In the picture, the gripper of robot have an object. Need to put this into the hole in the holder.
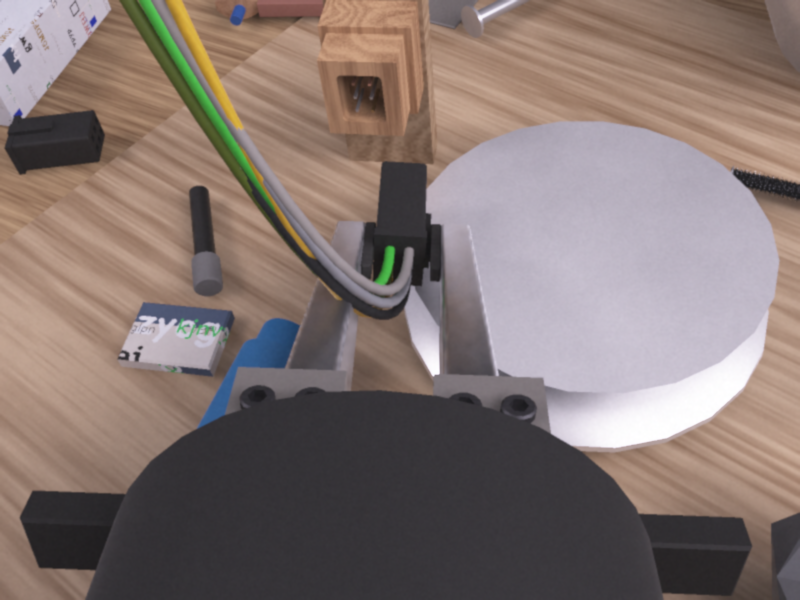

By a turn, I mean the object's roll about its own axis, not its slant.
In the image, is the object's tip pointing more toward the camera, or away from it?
Away
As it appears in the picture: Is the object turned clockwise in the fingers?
Yes
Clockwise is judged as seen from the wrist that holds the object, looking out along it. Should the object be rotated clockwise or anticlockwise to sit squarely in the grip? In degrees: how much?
Anticlockwise, 2°
